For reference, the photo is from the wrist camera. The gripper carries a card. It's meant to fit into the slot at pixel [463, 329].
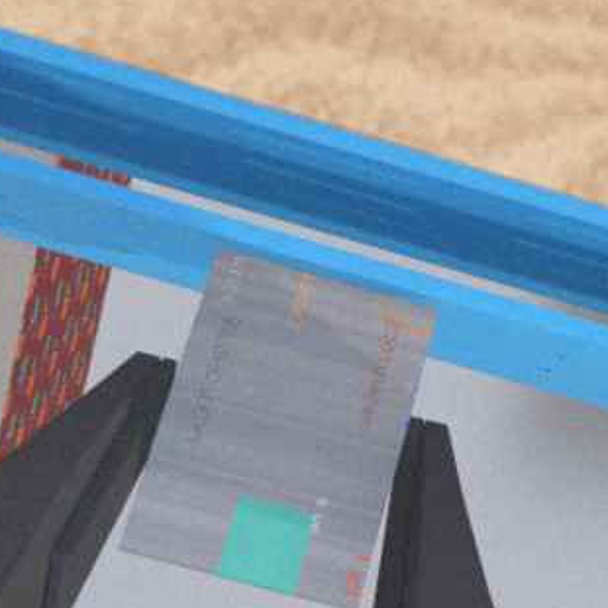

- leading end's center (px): (329, 281)
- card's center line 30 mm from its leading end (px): (244, 561)
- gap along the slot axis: 1.4 mm
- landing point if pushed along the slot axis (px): (333, 269)
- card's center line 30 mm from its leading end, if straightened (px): (243, 561)
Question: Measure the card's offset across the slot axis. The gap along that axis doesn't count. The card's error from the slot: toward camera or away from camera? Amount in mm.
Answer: Toward camera, 12.8 mm.
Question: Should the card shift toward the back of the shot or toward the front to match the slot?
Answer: Toward the back
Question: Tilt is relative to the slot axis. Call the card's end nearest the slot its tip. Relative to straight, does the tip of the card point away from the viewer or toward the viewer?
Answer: away
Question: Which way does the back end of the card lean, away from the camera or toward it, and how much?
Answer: Toward the camera, 4.7 degrees.
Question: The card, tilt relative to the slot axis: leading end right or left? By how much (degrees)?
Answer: left, 0.5 degrees
